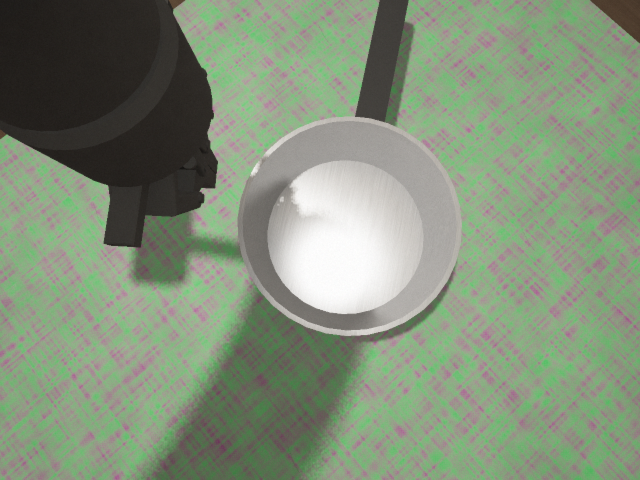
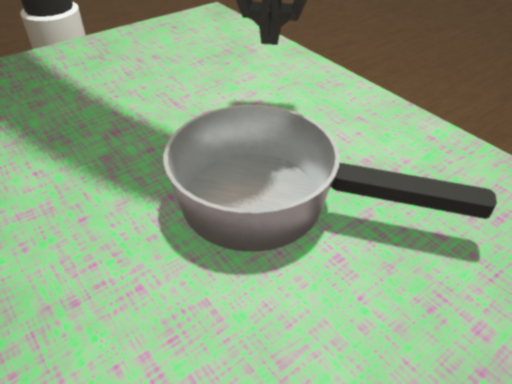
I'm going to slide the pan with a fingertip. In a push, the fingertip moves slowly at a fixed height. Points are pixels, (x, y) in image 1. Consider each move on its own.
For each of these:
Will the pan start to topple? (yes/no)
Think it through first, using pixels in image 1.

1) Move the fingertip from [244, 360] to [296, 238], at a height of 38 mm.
Center of mass: [348, 220]
The push is 38 mm up, and the edge of the base is 60 mm past the center of mass.
Tipping takes table friction over about 1.6, and most tables have less.
Answer: no

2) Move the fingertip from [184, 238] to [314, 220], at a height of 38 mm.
Center of mass: [348, 220]
The push is 38 mm up, and the edge of the base is 64 mm past the center of mass.
Tipping takes table friction over about 1.7, and most tables have less.
Answer: no
